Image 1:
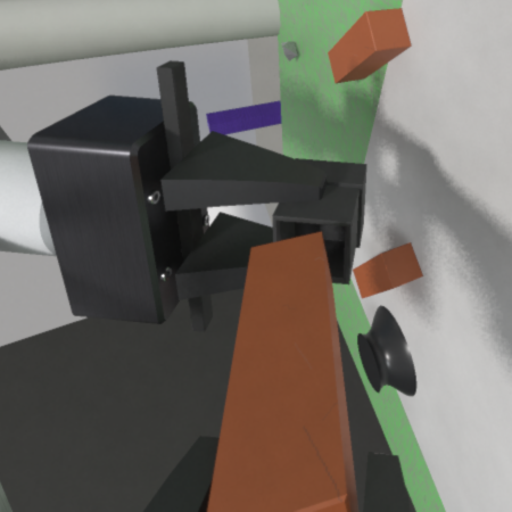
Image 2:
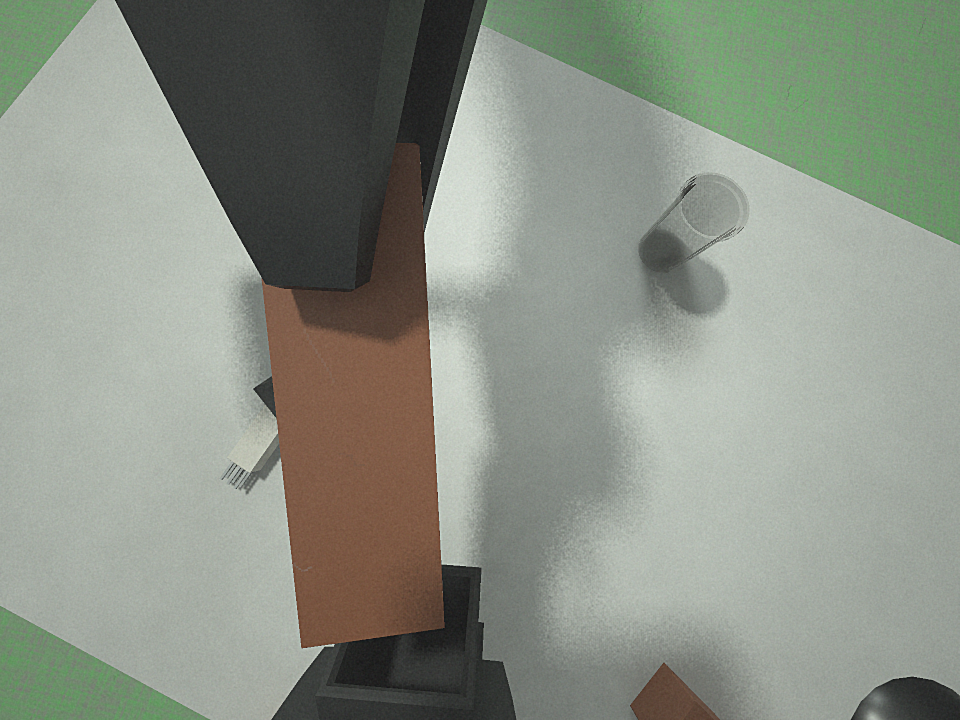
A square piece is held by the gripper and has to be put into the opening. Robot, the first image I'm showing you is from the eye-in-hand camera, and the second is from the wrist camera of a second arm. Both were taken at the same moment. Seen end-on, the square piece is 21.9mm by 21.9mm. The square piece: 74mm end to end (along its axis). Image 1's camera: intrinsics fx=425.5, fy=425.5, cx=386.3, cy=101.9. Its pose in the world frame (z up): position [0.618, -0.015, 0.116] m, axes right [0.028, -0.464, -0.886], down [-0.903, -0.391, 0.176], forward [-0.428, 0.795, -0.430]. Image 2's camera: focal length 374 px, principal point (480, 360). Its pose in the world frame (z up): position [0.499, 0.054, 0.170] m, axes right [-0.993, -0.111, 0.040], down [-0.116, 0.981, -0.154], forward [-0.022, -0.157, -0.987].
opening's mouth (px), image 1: (311, 252)
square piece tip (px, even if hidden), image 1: (293, 267)
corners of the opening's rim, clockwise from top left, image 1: (278, 222), (344, 228), (343, 280), (280, 274)
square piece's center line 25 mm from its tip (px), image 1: (293, 327)
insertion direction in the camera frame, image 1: [0.05, -0.36, 0.93]
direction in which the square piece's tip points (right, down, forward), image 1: [-0.20, -0.28, 0.94]
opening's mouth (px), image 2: (411, 620)
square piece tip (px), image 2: (383, 590)
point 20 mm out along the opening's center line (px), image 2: (408, 547)
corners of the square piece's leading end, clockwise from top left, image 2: (338, 560), (438, 548), (441, 628), (306, 647)
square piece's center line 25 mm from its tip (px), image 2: (373, 461)
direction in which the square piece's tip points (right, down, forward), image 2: [0.04, 0.99, 0.13]
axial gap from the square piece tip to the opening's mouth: 13 mm
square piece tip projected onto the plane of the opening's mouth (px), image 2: (386, 634)
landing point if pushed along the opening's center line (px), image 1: (302, 241)
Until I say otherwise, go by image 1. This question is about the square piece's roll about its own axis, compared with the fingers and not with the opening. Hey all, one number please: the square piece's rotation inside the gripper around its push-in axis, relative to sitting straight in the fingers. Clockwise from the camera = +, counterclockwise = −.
-11°
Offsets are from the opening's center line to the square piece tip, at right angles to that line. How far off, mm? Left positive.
4 mm
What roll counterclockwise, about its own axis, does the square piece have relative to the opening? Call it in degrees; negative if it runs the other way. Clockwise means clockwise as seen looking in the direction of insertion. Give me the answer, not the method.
11
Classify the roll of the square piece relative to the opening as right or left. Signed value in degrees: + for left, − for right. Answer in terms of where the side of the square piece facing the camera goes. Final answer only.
11
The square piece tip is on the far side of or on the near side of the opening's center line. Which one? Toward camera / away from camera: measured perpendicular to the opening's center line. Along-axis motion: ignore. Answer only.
near side
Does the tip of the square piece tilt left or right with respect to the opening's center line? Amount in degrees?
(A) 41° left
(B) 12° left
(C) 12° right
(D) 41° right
B
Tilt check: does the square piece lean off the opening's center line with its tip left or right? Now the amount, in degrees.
12° left
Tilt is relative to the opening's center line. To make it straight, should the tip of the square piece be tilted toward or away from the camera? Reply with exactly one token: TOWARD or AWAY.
TOWARD
